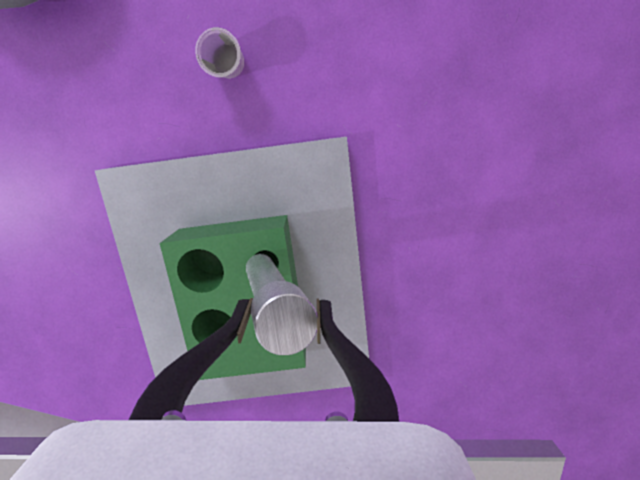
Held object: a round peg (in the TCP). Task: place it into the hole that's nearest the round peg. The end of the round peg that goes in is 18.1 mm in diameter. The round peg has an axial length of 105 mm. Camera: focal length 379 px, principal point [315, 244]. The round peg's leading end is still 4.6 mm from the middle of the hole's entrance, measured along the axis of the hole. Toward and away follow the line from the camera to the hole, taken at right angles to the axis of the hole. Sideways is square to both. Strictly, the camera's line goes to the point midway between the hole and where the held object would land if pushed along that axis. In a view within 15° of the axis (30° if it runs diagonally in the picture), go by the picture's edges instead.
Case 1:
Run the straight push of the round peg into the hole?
Not yet. Tilt the round peg's rear end 10° left and 12° to the far side, pivoting on its tip. Shift the round peg 2 mm right and 3 mm to the near side. Then slide it straight in.
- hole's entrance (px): [265, 263]
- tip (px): [259, 267]
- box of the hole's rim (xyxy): [251, 250, 279, 276]
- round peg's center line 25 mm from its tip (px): [264, 276]
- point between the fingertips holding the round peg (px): [284, 302]
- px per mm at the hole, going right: 1.5
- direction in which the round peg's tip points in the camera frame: [-0.24, -0.16, 0.96]
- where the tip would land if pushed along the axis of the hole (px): [260, 265]
